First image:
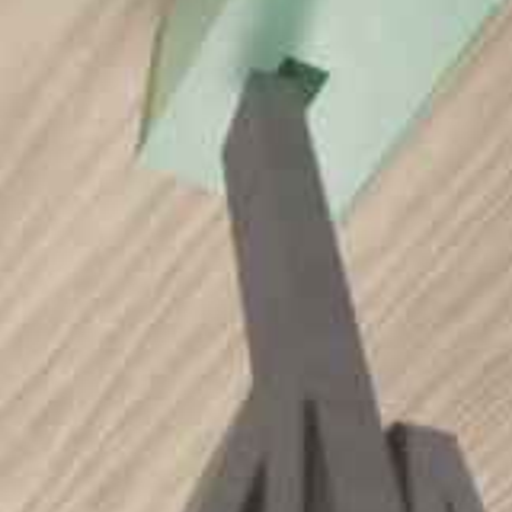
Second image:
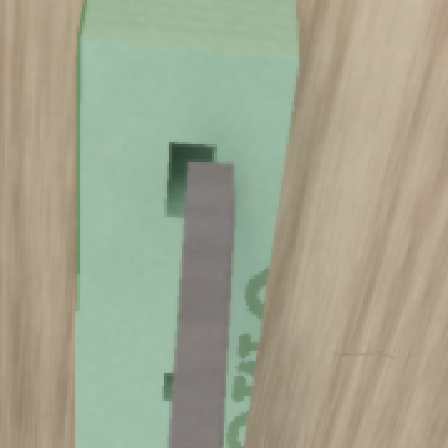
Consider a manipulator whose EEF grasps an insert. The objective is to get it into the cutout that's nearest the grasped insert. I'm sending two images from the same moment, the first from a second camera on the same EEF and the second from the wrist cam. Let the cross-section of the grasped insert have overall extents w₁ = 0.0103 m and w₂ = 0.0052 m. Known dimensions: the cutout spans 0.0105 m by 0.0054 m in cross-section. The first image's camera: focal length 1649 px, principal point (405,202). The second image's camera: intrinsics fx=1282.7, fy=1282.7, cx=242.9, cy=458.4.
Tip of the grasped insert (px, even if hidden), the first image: (258,115)
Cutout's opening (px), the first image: (288,96)
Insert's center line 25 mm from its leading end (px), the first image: (281,236)
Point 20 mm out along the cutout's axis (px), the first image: (278,236)
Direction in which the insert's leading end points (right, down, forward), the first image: [-0.16, -0.49, 0.86]
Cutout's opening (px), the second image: (190,181)
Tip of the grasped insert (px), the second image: (212,187)
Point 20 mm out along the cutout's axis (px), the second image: (184,289)
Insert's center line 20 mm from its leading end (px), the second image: (203,336)
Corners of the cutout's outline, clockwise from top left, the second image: (169,141), (216,145), (209,219), (164,216)
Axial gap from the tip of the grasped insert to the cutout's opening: 2.8 mm
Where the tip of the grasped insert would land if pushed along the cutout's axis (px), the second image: (212,173)
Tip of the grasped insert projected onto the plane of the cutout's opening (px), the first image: (260,96)
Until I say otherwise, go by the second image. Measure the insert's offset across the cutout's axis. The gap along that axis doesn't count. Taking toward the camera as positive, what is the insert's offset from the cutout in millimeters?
1.3 mm
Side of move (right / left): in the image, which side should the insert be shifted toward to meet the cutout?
Left
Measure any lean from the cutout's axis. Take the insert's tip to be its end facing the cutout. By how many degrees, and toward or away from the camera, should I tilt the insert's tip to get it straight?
19 degrees, away from the camera.
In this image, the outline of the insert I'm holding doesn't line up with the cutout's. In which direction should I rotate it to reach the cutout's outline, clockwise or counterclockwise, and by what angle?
Clockwise, 6°.
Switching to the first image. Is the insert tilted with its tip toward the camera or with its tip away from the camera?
It's tilted 18° with its tip away from the camera.
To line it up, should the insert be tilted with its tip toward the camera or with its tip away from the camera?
Tilt it 18° with its tip toward the camera.
